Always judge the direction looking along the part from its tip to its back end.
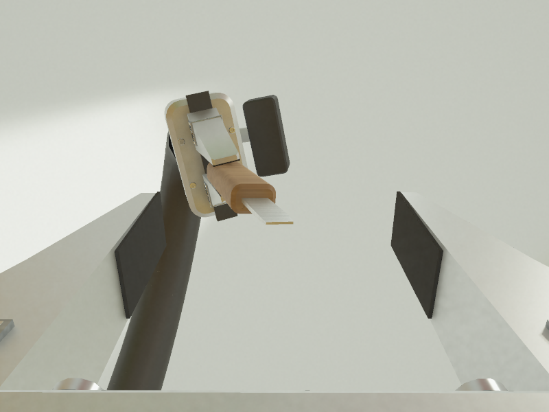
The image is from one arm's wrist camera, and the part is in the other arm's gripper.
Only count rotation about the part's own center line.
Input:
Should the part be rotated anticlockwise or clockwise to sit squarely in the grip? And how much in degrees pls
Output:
Anticlockwise, 15°
